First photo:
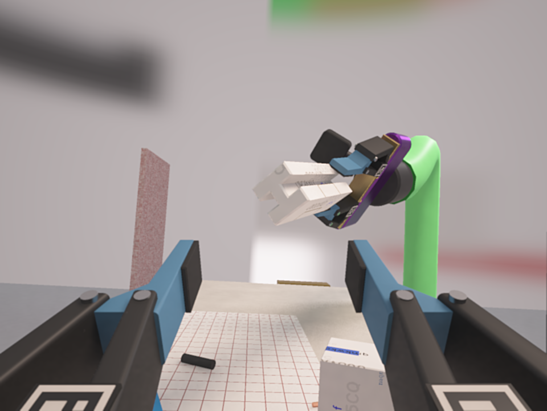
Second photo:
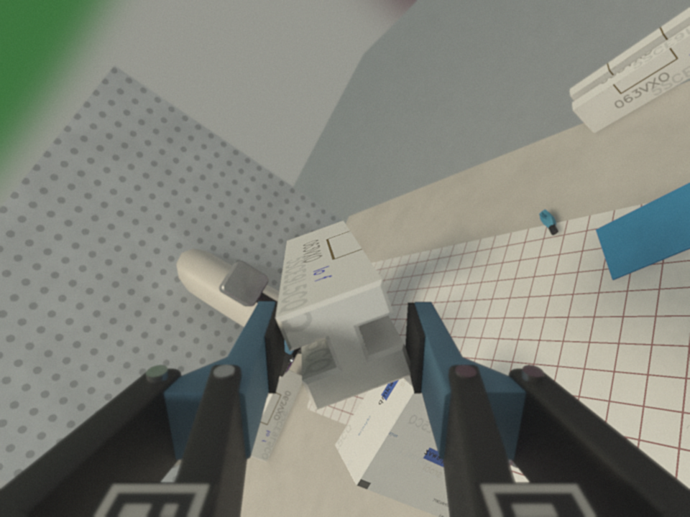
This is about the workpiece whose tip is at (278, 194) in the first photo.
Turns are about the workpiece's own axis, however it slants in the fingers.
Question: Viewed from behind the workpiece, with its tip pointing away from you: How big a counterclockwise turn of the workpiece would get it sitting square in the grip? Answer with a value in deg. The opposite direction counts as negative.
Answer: -19.1
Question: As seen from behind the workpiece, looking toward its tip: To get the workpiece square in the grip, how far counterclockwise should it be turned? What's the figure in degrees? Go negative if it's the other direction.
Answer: -19.1
